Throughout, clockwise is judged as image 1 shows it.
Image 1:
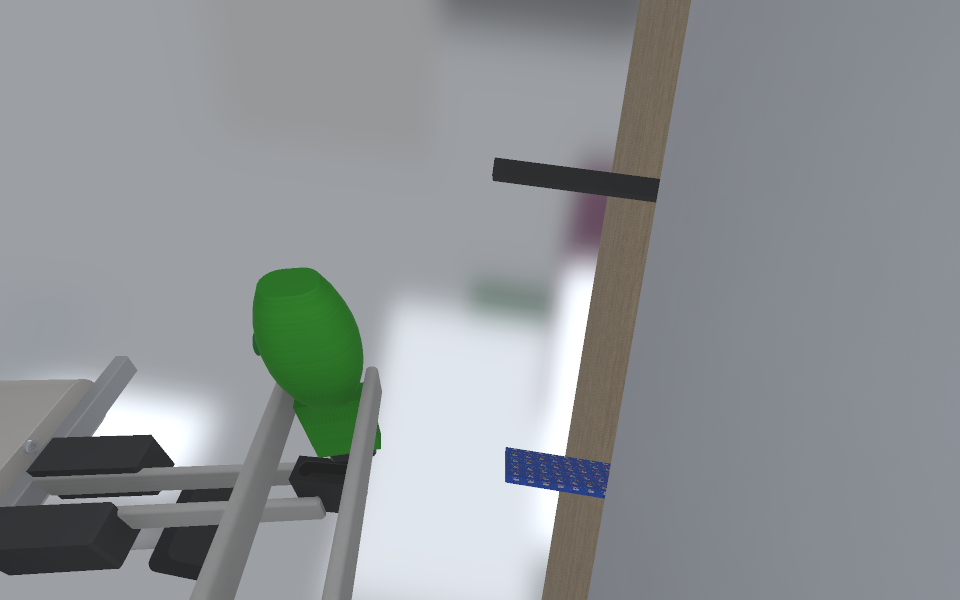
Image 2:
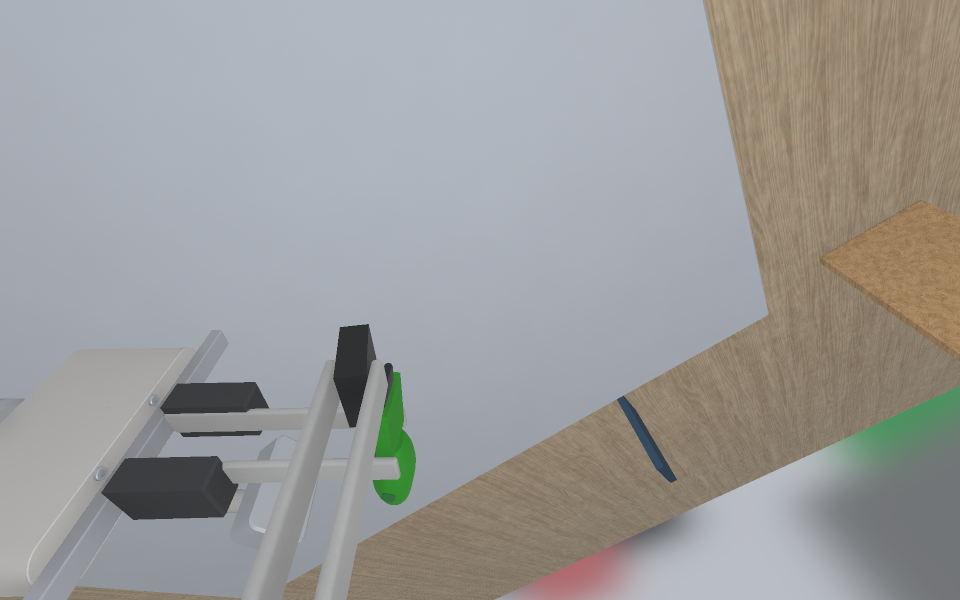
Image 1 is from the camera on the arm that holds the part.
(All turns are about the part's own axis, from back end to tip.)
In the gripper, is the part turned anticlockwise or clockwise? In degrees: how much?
6° anticlockwise
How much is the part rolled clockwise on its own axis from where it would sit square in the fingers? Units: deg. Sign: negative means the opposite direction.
-6
